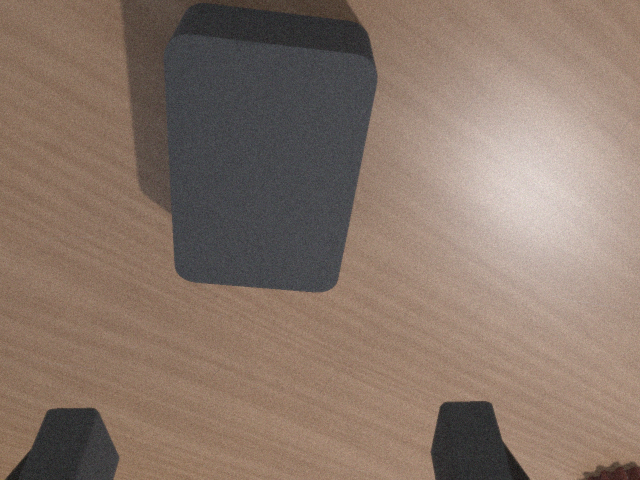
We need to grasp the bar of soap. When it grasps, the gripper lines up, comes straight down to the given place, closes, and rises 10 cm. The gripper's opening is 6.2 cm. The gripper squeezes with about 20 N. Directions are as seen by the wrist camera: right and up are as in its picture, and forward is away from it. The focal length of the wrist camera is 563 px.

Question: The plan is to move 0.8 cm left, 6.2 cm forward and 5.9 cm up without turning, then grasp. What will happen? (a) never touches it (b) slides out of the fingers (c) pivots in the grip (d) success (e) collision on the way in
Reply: d

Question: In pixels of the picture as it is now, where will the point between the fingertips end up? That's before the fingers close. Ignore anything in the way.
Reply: (264, 165)

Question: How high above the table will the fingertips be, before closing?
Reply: 1.4 cm

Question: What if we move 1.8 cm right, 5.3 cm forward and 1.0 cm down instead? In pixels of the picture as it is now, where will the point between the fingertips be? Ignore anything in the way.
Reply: (351, 402)

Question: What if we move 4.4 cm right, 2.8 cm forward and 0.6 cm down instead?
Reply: (463, 416)
